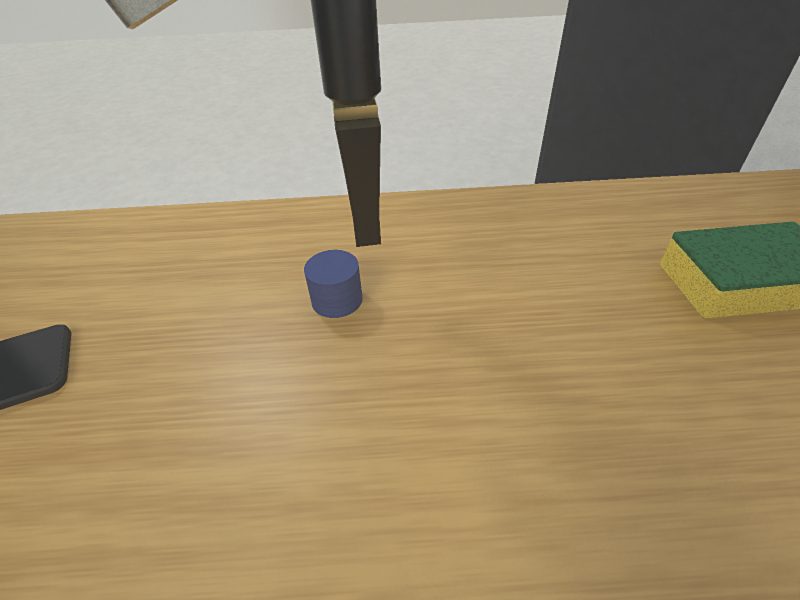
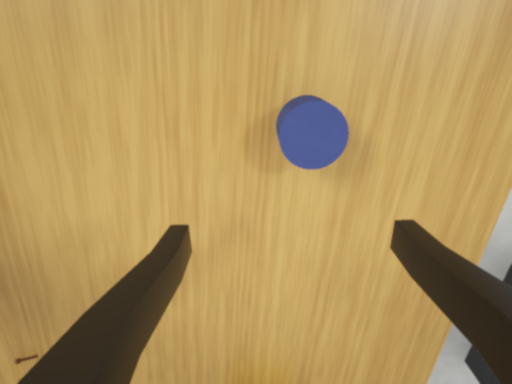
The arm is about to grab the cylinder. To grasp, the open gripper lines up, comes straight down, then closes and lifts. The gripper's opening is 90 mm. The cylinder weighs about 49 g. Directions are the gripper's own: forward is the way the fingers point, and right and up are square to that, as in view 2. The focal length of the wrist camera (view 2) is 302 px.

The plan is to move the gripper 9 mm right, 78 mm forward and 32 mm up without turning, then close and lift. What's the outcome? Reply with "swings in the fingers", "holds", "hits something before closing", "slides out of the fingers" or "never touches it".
holds

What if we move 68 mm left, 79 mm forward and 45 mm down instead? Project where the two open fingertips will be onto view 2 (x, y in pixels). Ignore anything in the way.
(130, 235) and (249, 233)

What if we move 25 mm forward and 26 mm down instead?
(205, 254) and (367, 251)

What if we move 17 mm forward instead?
(197, 220) and (378, 216)

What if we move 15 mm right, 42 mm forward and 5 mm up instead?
(231, 191) and (390, 187)
